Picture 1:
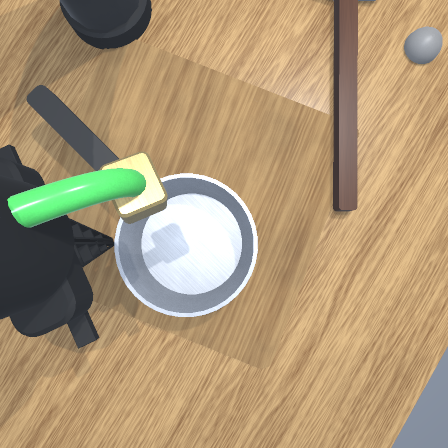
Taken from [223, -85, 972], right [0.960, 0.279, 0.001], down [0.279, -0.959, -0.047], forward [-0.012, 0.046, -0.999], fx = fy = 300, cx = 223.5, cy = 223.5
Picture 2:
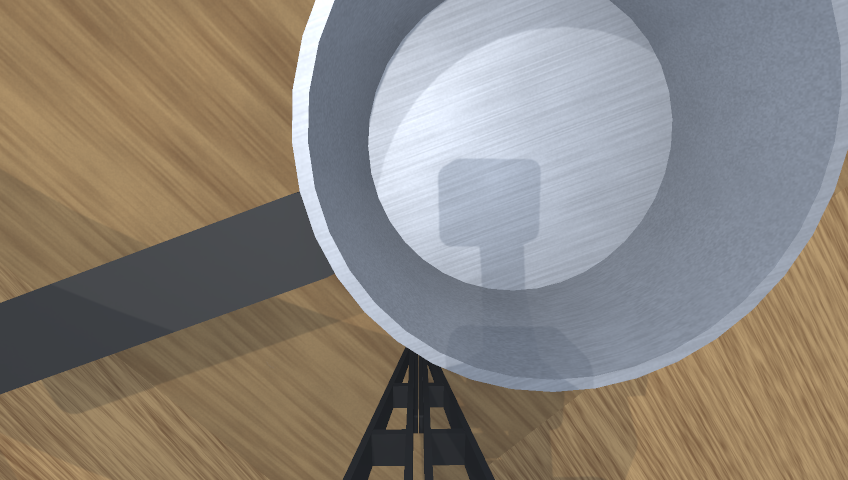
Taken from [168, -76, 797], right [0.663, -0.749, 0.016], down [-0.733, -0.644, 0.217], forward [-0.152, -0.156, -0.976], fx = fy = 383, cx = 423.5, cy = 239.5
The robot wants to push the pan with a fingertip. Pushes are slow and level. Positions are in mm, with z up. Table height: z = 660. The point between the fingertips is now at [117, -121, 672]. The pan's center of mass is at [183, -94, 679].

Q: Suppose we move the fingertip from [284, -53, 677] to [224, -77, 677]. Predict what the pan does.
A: It slides along with almost no turn.
